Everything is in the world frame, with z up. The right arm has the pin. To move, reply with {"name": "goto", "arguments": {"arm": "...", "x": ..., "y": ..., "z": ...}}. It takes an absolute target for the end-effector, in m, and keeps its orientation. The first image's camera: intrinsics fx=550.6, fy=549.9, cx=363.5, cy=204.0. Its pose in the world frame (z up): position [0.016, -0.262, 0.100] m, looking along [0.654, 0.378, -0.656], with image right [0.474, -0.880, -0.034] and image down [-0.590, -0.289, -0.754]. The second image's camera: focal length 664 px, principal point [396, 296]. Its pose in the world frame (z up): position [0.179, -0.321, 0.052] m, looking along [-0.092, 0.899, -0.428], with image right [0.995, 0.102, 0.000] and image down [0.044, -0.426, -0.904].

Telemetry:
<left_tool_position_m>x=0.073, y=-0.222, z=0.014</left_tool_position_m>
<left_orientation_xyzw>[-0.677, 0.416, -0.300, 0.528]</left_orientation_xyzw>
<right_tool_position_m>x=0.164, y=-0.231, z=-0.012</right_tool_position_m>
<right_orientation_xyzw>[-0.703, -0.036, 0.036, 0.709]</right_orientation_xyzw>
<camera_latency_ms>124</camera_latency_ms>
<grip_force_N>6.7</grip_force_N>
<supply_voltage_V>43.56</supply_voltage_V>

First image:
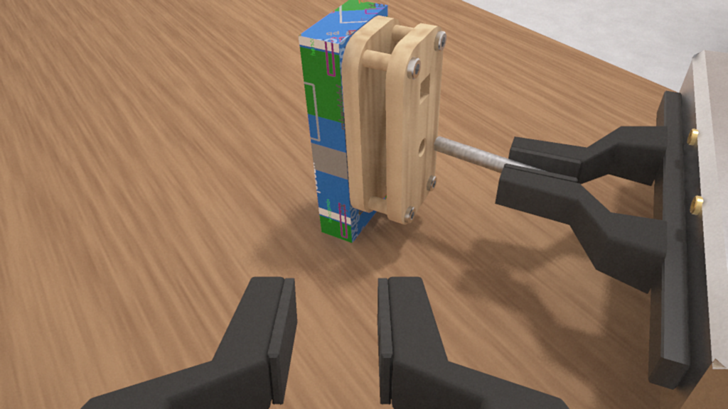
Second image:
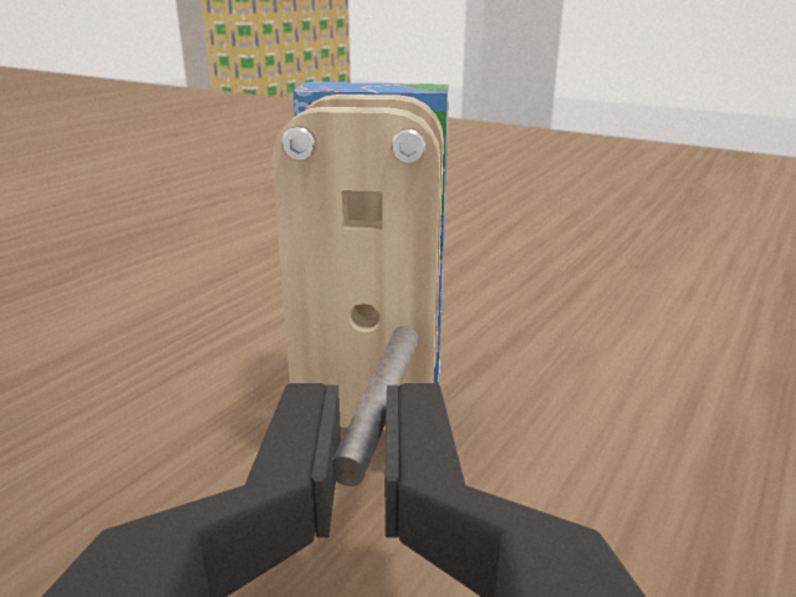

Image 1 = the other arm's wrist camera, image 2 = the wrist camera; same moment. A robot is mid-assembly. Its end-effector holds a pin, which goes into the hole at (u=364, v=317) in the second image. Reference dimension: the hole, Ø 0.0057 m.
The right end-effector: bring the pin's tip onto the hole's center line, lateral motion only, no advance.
{"name": "goto", "arguments": {"arm": "right", "x": 0.156, "y": -0.231, "z": -0.009}}
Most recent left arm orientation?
[-0.677, 0.416, -0.300, 0.528]
